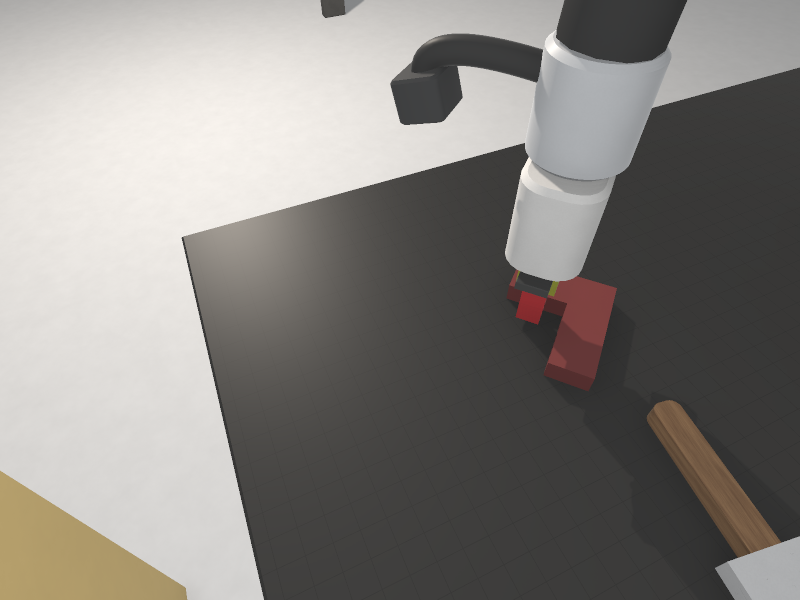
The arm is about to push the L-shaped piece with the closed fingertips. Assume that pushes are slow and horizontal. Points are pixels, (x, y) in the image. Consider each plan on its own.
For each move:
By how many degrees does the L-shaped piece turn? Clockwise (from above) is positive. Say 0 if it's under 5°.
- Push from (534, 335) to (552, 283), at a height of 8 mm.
17
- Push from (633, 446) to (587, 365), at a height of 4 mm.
12
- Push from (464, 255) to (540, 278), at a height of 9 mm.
11
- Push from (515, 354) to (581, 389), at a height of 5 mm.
-27
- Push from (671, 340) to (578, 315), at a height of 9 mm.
0
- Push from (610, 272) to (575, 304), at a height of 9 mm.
0
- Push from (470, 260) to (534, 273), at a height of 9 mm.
12
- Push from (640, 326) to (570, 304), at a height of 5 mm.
-22
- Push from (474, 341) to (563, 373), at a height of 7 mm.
-17
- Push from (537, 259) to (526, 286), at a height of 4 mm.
-16
